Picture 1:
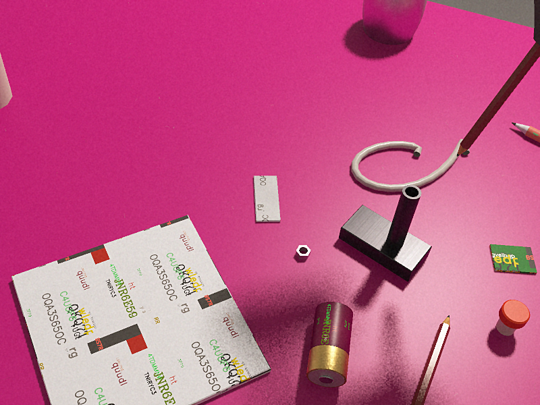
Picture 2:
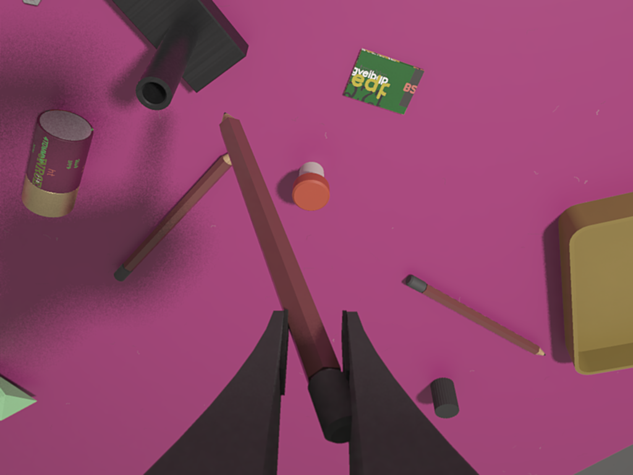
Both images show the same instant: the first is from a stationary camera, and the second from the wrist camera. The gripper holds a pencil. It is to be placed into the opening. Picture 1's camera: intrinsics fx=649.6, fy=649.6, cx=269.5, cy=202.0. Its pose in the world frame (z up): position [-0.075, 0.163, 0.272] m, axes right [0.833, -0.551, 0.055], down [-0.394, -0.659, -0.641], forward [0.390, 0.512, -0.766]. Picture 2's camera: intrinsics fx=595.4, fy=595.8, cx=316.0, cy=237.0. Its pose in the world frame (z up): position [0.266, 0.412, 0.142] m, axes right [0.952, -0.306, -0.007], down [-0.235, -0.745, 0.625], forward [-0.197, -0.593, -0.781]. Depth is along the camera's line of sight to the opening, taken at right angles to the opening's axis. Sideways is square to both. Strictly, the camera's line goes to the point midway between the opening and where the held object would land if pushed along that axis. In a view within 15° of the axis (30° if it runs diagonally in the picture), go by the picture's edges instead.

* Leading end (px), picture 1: [457, 156]
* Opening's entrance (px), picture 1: [411, 191]
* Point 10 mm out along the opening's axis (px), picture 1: [415, 182]
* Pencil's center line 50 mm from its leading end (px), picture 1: [500, 99]
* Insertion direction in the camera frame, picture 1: [-0.06, 0.64, 0.77]
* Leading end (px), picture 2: [225, 113]
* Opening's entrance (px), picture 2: [153, 93]
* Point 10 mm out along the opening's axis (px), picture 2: [147, 106]
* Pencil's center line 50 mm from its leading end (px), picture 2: [257, 199]
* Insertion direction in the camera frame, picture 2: [0.01, -0.63, 0.78]
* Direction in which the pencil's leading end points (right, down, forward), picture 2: [-0.29, -0.61, 0.74]
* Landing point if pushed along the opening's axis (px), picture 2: [233, 82]
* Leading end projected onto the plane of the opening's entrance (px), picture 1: [447, 179]
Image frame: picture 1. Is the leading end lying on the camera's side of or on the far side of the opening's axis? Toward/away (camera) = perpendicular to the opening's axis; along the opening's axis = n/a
Far side
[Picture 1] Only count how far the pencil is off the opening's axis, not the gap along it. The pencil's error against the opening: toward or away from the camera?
Away
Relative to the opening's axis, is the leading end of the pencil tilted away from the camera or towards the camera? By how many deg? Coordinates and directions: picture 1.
Towards, 10 degrees
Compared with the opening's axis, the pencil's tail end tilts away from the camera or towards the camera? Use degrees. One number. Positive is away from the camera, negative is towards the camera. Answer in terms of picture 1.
10
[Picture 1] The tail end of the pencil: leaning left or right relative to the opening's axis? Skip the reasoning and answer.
Right
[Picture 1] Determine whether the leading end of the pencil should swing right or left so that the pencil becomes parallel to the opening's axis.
Right
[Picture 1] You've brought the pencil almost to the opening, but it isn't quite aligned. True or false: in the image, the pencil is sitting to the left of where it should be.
False
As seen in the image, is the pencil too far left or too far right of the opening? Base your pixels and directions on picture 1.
Too far right
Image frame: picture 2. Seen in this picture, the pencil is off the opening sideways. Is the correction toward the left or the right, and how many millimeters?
Toward the left, 24.1 mm
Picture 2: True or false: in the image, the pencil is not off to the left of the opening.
True
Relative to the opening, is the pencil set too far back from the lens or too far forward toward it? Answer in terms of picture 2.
Too far forward toward the lens, 17.0 mm.
